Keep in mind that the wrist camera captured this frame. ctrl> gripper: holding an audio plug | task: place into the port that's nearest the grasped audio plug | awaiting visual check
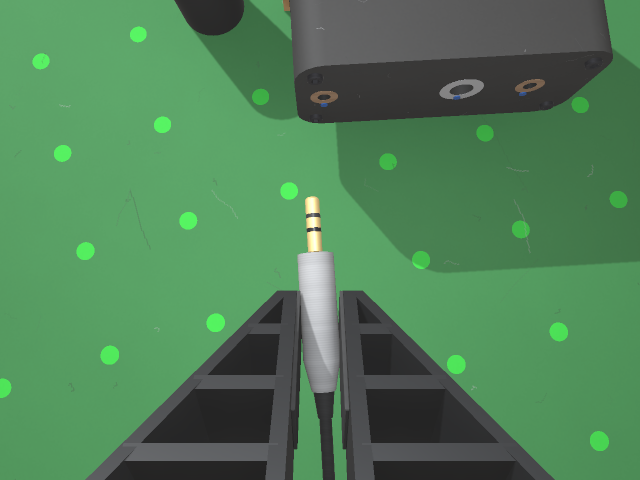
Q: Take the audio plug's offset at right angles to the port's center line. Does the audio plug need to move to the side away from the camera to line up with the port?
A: Yes
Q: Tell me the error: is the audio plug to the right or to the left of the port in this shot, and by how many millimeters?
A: To the left, 5 millimeters
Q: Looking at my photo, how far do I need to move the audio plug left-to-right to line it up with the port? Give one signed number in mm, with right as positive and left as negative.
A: +5 mm
